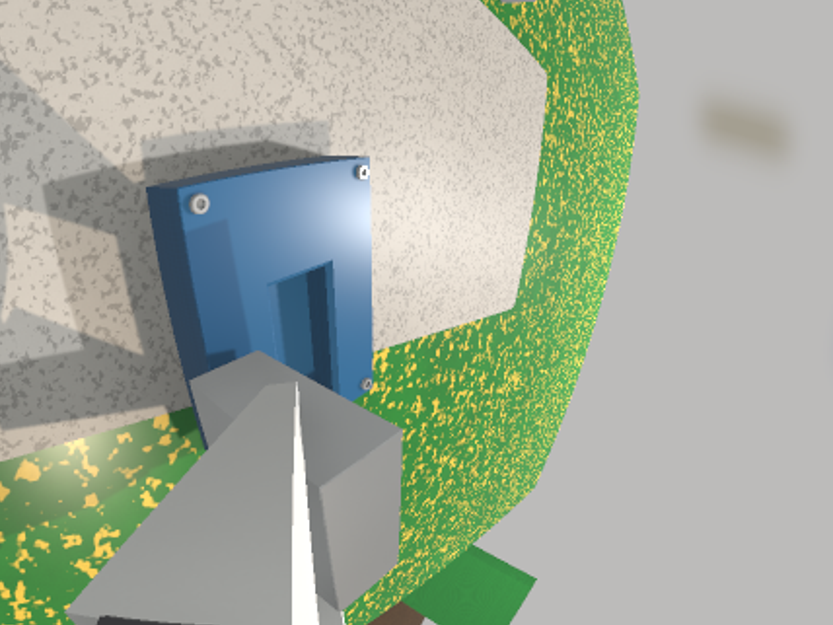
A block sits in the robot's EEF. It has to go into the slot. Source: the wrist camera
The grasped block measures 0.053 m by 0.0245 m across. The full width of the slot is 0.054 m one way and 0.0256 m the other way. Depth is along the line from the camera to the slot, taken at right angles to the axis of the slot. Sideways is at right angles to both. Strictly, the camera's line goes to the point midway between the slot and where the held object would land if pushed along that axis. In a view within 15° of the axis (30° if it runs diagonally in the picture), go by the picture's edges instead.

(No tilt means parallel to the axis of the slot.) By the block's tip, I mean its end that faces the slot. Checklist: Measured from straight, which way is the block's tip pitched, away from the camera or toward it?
The tip is pitched 4° away from the camera.
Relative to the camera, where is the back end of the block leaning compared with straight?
Toward the camera
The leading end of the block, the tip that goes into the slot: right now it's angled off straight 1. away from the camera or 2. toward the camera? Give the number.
1
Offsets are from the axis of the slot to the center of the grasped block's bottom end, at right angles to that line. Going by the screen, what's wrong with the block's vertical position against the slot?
It's low
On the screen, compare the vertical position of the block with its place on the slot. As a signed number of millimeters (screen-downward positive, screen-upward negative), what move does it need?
-37.8 mm
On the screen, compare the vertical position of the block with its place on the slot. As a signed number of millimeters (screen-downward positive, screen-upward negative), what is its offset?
+37.8 mm
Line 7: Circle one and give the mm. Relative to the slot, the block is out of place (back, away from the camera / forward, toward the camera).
Forward, toward the camera, 11.7 mm
